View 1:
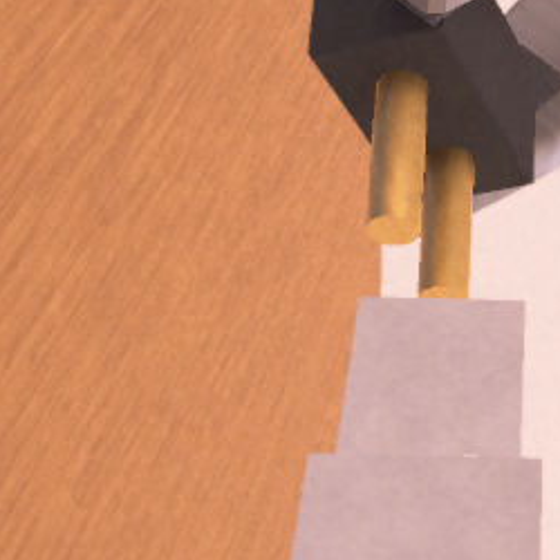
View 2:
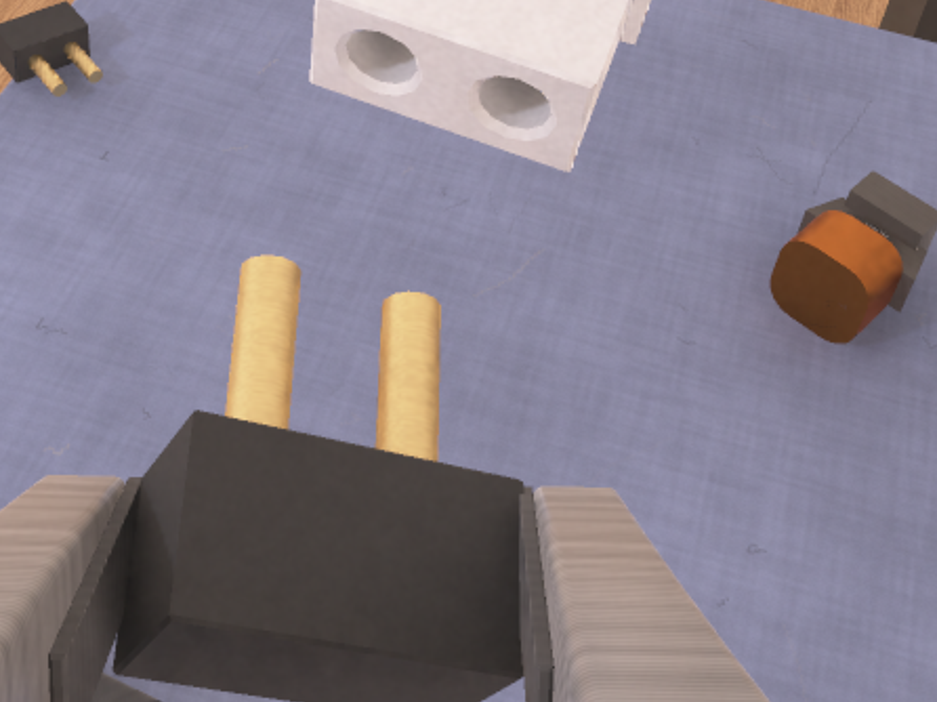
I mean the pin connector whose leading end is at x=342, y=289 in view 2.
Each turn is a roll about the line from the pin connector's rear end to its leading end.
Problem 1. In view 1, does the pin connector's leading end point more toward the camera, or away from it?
toward

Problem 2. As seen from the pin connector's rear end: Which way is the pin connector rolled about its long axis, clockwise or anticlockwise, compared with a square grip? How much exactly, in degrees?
clockwise, 24.5°

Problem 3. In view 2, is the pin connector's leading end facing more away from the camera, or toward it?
away

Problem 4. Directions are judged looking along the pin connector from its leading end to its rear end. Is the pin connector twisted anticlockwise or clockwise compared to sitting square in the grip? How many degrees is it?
anticlockwise, 24.5°
